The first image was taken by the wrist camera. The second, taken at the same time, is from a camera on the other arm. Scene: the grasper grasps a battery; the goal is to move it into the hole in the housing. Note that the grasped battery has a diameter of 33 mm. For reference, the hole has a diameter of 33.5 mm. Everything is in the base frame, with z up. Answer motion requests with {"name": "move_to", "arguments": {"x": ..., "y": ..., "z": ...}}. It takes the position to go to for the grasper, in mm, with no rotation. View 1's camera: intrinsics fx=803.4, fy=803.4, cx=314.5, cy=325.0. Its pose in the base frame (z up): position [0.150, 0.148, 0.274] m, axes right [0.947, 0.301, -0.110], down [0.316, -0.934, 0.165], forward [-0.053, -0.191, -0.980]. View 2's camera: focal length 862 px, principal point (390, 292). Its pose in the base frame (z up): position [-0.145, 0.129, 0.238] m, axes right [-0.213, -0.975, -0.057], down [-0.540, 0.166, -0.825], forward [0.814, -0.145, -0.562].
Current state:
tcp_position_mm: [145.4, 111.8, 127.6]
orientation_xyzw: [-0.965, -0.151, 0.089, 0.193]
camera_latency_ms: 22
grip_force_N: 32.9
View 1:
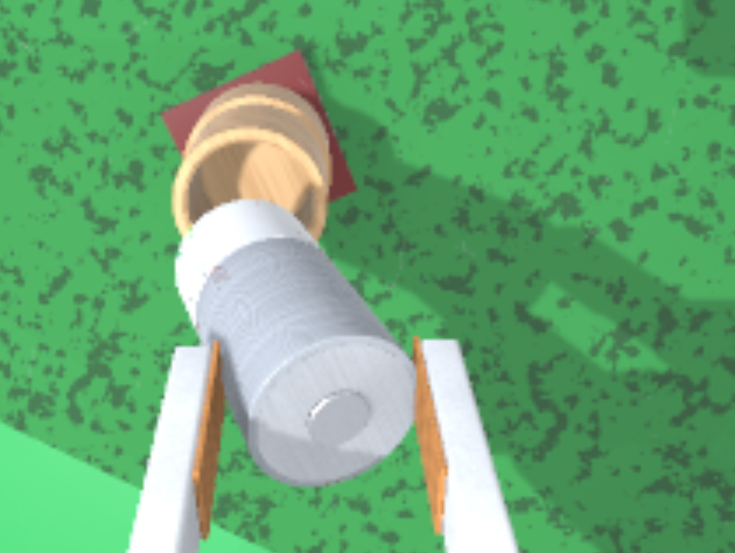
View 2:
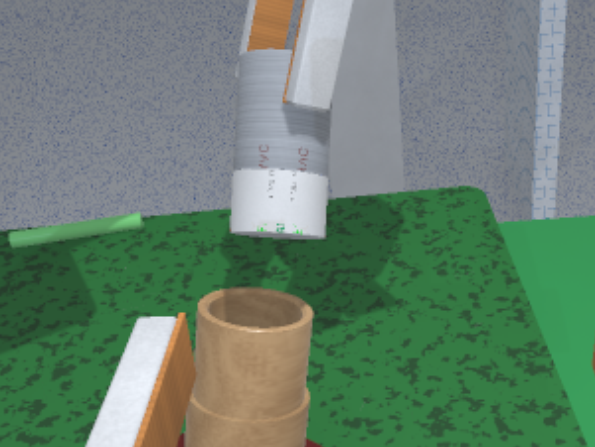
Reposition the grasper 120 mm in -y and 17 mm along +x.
{"name": "move_to", "arguments": {"x": 162.4, "y": -8.2, "z": 127.6}}
